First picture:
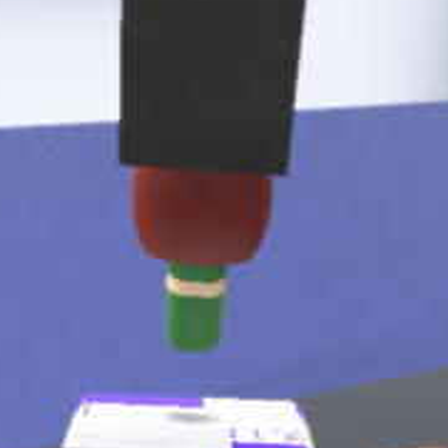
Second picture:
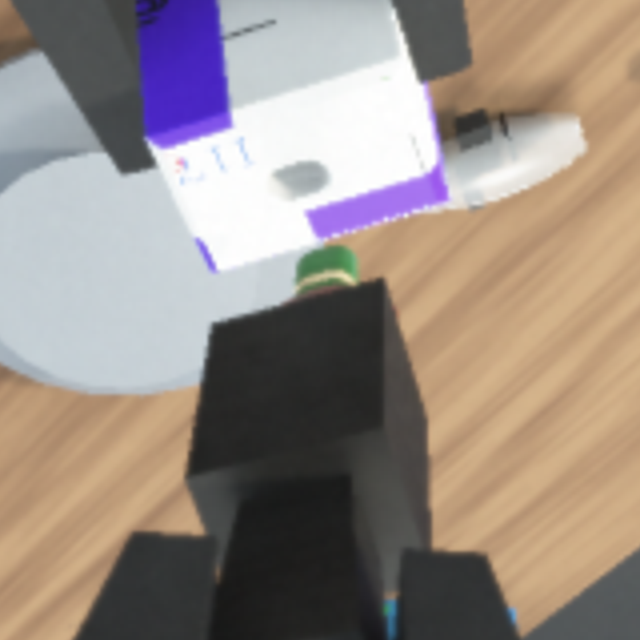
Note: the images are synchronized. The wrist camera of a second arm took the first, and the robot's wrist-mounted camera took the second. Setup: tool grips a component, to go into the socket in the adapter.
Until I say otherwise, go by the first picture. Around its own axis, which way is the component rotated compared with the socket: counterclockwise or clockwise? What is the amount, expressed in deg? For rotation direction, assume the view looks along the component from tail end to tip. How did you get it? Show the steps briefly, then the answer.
Across its tip, its midline runs from (169, 340) to (216, 344)
Matched to the socket, that would run from (169, 341) to (216, 343)
So it's rolled about 1° clockwise
=> 1° clockwise
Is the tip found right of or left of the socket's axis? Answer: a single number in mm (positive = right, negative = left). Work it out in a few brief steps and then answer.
Tip at (192, 342), socket at (197, 416)
Gap along the axis ≈ 8.0 mm
Pushed straight in, it lands at (190, 405)
Its miss has a component of 7.9 px left
Scale that way ≈ 8.03 px/mm
Offset = 7.9 / 8.03 = 1.0 mm
=> -1.0
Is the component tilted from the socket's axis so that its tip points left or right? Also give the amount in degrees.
1° left
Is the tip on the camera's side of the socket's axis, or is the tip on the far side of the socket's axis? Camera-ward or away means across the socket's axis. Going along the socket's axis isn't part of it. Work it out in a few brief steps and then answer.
The first picture: tip at (192, 342), socket at (197, 416)
The second picture: tip at (327, 264), socket at (297, 183)
Let g be the gap along the axis, d the offset away from the first picture's camera, and s the offset to the right in the first picture
s ≈ -1.0 mm
In the first picture it looks 9.2 mm out along the axis: 0.96 g + 0.26 d = 9.2
In the second picture it looks 9.1 mm out along the axis: 0.66 g + 0.73 d + 0.15 s = 9.1
Solving: g = 8.1 mm, d = 5.3 mm
=> far side
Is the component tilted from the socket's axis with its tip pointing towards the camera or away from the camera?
away
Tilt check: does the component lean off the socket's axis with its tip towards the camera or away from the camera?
away
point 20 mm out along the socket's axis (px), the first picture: (205, 251)
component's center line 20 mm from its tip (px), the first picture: (202, 194)
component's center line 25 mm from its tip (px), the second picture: (321, 363)
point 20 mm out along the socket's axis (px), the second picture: (315, 311)
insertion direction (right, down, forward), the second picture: [-0.09, -0.80, 0.59]
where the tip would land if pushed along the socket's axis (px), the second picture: (319, 214)
